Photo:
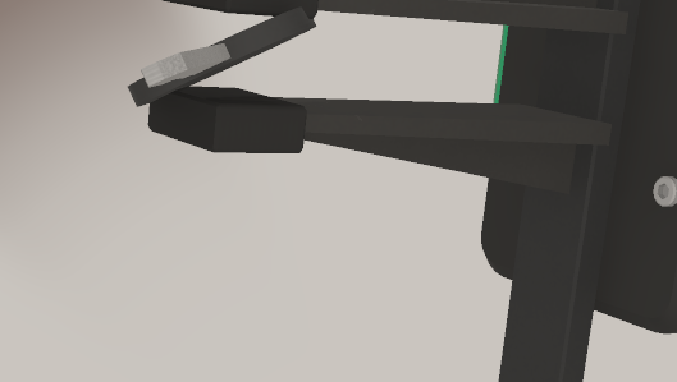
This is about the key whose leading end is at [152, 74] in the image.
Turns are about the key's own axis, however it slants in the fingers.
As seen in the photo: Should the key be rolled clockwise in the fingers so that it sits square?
Yes
